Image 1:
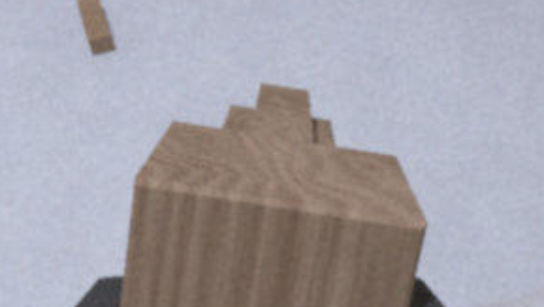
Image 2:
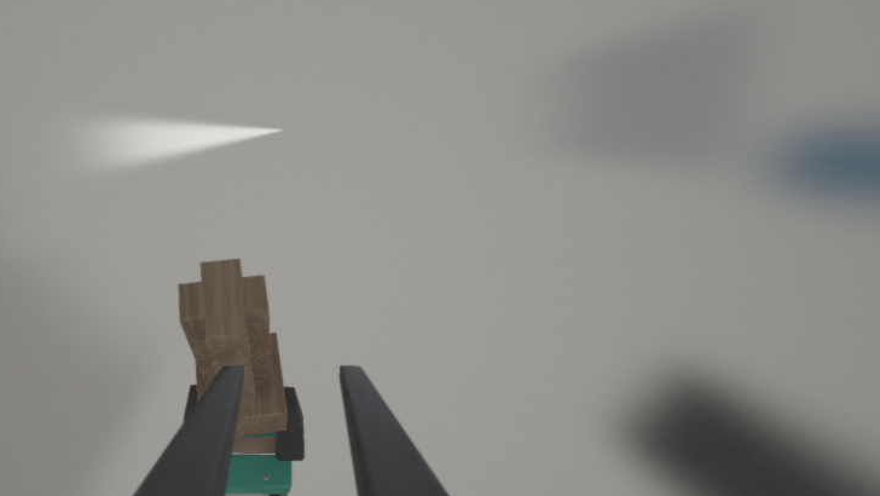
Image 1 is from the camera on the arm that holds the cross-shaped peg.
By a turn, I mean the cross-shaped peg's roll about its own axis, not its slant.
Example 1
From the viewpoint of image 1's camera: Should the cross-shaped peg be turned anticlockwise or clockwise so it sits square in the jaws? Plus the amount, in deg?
8° anticlockwise
